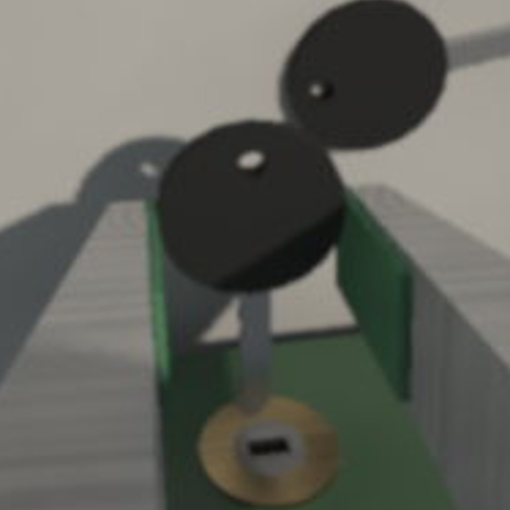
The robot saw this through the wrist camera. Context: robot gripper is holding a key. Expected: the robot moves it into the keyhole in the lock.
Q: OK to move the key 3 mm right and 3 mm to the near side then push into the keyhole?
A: No. Tilt the key's tail end 2.7° to the near side, pivoting on its tip. Roll it 3.4° counterclockwise, as seen from its tail end. Then make that move, and push it straight in.
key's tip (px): (250, 410)
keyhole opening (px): (268, 447)
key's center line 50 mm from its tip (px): (250, 144)
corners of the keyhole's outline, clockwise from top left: (246, 441), (286, 437), (291, 452), (250, 457)
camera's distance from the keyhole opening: 15.3 cm
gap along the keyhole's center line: 6 mm
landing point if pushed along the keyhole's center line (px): (250, 434)
